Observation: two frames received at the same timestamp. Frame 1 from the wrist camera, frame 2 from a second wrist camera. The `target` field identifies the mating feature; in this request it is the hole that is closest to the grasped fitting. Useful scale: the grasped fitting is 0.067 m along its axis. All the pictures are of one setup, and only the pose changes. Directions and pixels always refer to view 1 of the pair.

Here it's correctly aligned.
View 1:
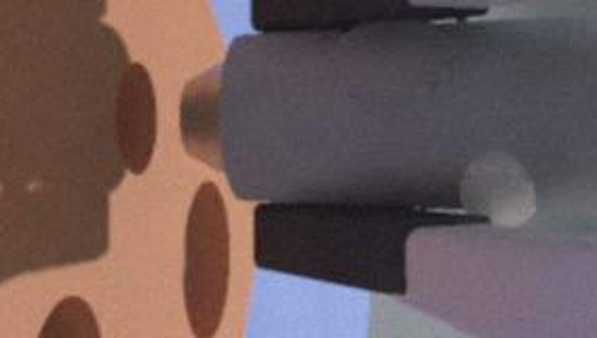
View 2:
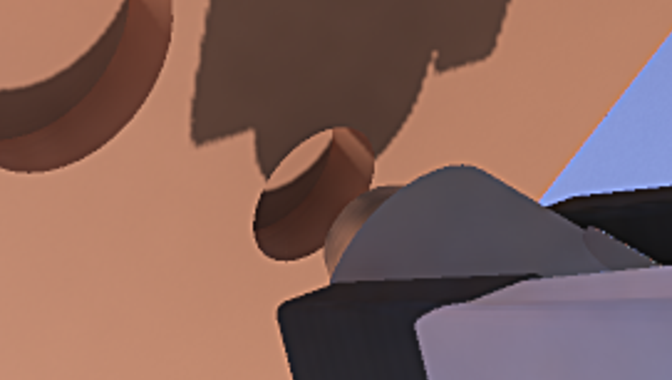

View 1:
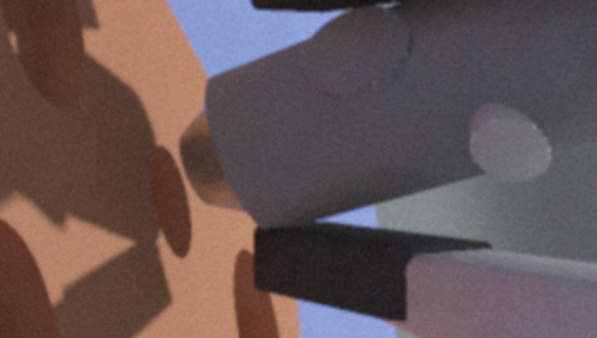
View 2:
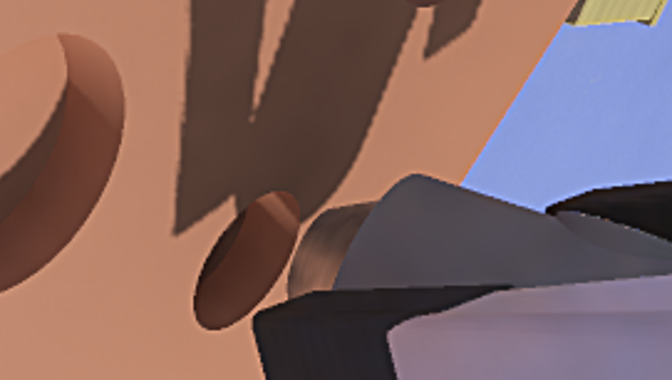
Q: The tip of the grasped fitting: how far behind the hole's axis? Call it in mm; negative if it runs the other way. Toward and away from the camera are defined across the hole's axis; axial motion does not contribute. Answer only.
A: -1.8

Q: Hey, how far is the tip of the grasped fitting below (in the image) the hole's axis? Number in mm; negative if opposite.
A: -3.9

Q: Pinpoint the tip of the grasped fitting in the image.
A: (197, 168)

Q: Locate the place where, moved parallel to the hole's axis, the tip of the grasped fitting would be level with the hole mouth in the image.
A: (162, 174)

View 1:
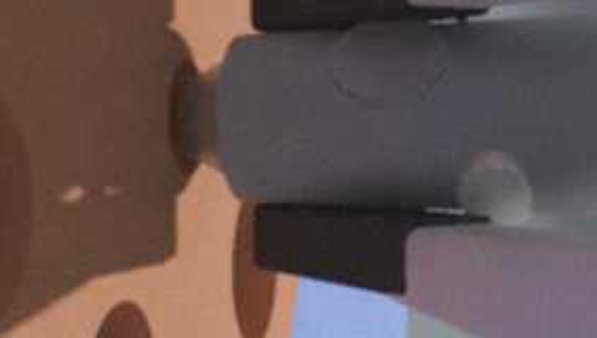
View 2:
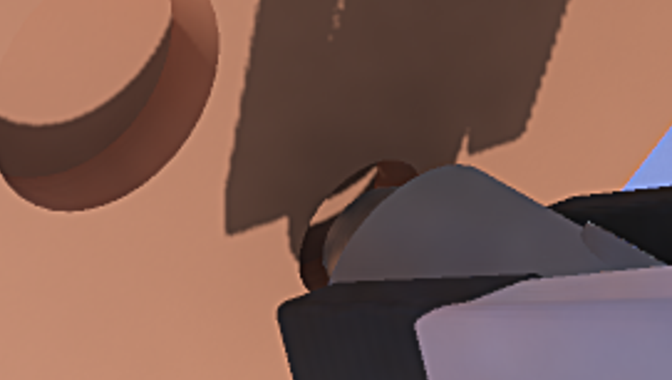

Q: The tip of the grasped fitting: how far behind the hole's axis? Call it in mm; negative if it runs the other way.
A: 0.0

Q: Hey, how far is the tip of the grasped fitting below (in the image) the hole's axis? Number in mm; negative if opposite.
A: 0.1

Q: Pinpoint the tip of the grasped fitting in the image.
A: (191, 118)

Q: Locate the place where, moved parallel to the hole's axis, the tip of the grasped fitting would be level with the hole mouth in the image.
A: (188, 118)
